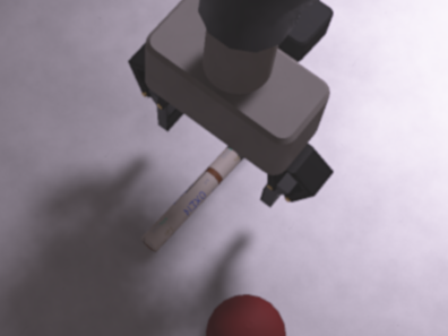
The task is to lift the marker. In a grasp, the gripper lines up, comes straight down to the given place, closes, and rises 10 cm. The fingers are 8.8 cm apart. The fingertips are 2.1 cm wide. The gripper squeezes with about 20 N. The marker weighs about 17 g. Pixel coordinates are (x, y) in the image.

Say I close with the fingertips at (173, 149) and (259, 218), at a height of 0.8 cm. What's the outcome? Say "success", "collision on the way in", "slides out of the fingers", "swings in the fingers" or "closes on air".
success
